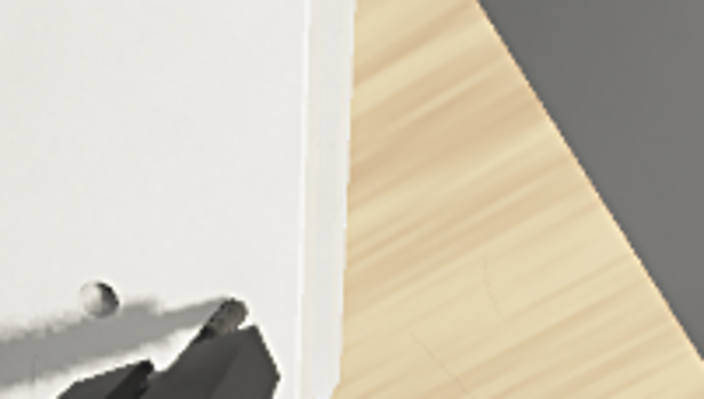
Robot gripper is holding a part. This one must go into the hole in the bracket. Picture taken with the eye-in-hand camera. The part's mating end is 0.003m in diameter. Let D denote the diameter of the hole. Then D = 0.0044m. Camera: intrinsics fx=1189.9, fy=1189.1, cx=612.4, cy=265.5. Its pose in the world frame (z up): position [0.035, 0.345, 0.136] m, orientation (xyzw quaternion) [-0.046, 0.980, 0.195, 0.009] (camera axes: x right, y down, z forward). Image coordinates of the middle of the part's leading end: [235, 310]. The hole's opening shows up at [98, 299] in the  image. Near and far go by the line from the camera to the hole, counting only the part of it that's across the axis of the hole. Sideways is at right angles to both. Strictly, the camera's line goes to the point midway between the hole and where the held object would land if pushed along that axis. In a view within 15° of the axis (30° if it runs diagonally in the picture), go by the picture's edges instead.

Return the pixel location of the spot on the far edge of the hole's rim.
[87, 312]
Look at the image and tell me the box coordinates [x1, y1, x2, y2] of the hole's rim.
[78, 281, 118, 317]
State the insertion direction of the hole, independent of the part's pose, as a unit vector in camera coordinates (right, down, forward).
[0.03, -0.38, 0.92]
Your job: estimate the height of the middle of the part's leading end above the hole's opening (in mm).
1.6 mm
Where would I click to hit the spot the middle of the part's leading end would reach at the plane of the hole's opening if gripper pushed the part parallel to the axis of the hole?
[239, 304]
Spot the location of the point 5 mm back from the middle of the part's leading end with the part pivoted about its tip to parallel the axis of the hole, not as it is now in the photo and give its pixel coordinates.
[219, 330]
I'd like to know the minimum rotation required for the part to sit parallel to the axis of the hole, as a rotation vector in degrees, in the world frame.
[-3, 2, 0]
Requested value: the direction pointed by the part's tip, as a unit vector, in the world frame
[0.03, 0.05, -1.00]
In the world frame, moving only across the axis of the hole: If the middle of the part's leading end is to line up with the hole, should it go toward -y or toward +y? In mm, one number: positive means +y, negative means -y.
1.0
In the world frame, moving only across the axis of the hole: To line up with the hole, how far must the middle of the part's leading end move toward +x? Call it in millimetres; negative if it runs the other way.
15.5
